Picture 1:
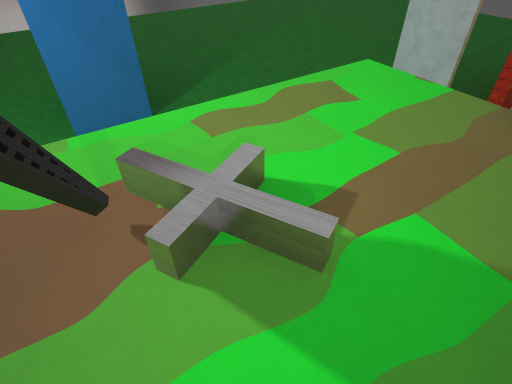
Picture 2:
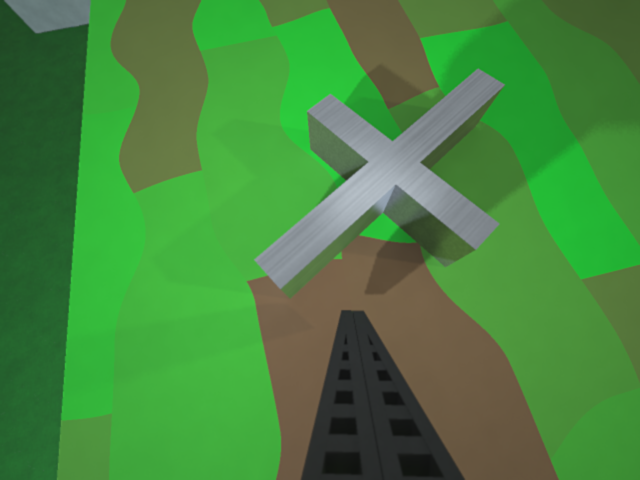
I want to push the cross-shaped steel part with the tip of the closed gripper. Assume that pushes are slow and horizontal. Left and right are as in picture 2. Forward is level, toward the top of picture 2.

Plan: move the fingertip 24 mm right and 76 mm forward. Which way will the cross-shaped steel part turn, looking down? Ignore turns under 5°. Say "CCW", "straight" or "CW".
straight

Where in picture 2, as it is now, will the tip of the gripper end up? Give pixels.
(393, 161)

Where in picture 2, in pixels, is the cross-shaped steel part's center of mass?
(387, 179)
